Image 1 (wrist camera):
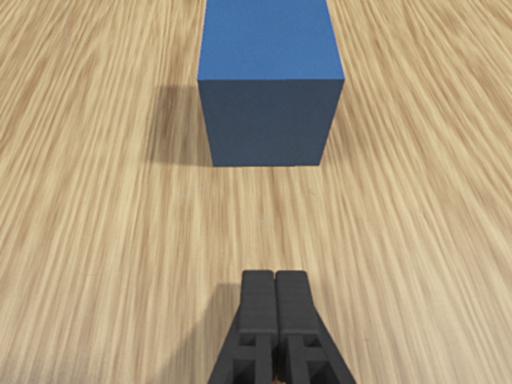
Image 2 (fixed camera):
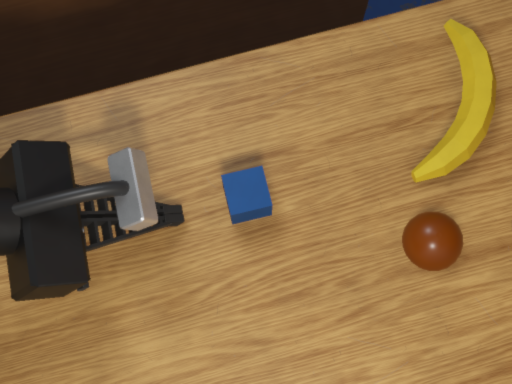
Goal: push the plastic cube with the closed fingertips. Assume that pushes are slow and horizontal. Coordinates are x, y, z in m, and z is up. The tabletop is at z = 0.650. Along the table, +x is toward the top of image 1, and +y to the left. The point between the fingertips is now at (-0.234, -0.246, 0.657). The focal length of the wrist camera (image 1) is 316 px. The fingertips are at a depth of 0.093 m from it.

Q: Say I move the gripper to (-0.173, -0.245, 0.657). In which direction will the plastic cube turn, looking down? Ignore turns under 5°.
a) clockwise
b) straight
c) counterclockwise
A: b

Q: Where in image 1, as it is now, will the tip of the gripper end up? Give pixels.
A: (265, 135)

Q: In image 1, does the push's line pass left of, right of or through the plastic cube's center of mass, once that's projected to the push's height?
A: Through it

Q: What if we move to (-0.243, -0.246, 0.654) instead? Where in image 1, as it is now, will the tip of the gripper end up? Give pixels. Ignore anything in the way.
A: (274, 326)

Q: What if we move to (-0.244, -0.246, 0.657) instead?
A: (274, 328)
